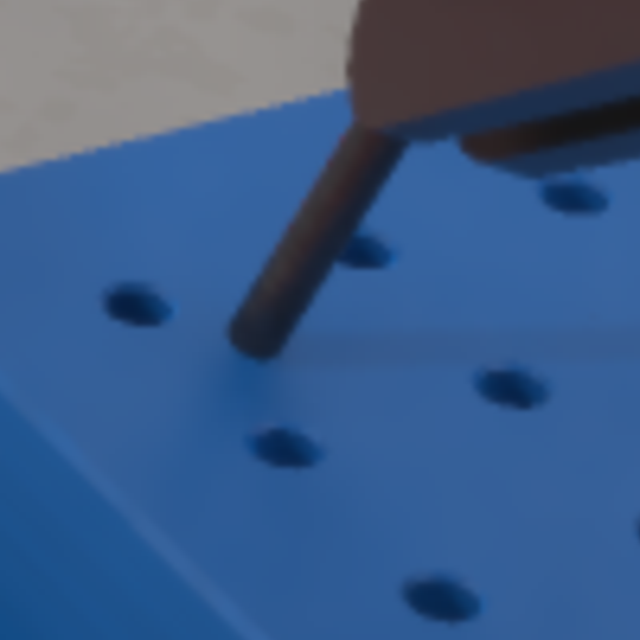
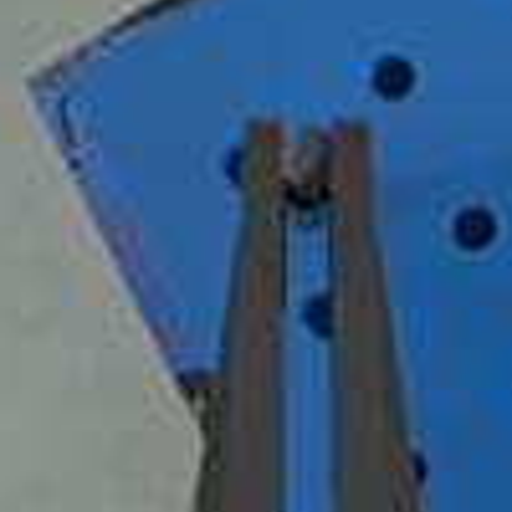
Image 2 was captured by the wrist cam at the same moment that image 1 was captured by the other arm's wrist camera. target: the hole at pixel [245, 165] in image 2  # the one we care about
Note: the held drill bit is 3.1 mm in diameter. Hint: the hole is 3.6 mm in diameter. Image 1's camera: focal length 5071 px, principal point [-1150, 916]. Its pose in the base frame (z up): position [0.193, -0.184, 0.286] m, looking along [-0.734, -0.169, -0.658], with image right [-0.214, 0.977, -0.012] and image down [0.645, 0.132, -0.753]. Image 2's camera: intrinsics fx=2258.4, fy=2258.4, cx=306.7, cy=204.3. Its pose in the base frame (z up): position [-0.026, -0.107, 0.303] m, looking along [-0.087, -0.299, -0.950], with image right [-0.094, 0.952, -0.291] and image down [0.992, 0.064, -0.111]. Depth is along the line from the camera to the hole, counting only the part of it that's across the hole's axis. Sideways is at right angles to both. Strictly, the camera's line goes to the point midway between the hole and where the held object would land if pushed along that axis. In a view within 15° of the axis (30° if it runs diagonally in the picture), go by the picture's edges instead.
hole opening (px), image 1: [139, 303]
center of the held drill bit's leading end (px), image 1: [250, 344]
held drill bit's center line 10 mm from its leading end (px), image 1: [339, 200]
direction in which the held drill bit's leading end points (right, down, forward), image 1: [-0.27, 0.67, 0.69]
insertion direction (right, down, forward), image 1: [0.01, 0.75, 0.66]
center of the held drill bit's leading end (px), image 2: [307, 213]
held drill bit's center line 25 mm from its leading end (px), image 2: [307, 188]
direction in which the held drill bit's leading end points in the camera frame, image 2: [0.00, 0.07, 1.00]
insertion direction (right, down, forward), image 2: [0.29, 0.11, 0.95]
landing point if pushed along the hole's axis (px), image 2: [309, 214]
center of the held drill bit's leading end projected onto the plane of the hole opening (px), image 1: [248, 353]
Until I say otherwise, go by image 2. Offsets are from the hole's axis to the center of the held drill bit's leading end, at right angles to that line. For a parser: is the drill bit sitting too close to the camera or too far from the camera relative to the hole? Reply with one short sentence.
It is too close to the camera.
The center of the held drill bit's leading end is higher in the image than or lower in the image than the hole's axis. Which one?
lower
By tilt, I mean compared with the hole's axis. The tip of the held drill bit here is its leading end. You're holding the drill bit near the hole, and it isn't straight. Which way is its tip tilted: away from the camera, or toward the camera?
away
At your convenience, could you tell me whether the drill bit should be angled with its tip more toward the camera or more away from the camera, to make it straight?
Toward
